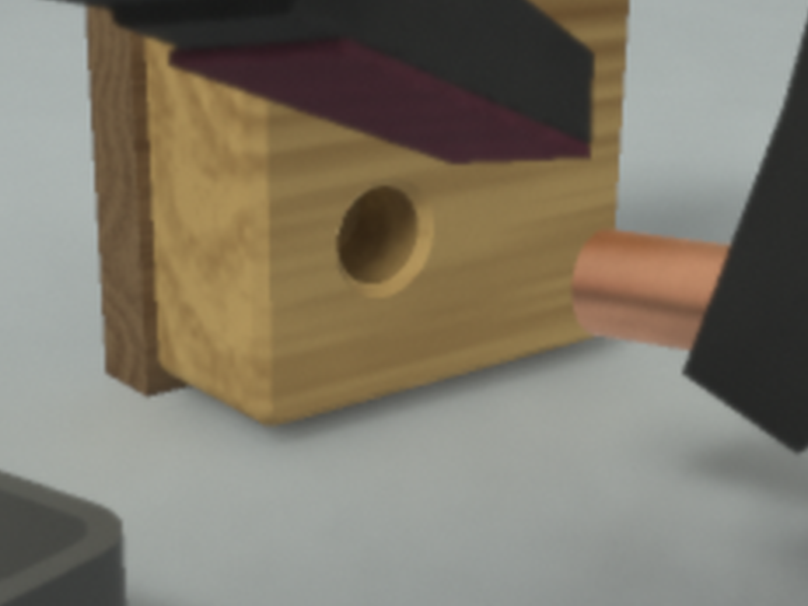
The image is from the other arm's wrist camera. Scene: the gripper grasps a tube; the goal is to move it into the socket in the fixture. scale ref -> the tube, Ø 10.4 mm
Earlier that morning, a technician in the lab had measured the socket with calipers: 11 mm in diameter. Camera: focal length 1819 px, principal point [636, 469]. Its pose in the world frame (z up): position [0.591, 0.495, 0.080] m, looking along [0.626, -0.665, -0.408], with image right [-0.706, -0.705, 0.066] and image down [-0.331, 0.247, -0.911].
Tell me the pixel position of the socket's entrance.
[385, 238]

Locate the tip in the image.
[603, 282]

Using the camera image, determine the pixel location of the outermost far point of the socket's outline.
[420, 252]

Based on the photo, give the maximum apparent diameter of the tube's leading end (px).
107 px

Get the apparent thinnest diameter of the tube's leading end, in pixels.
61 px

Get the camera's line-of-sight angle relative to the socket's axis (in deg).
41 degrees

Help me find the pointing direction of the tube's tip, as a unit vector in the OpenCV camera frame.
[-0.82, -0.17, 0.54]

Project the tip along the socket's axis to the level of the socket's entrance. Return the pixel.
[395, 202]

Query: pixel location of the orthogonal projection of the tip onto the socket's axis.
[591, 322]

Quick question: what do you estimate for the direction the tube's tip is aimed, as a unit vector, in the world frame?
[0.98, 0.18, -0.11]

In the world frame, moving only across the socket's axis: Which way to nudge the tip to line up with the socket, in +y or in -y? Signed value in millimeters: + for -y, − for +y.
-1.3

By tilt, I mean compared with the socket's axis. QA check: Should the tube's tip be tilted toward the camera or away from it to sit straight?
The tip should be tilted 7° away from the camera.

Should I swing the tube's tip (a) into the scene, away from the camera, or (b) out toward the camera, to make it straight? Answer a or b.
a

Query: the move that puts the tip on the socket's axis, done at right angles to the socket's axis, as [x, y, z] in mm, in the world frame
[0.0, 1.3, -3.8]

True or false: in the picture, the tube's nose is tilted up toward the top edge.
False

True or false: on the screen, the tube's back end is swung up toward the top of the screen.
True
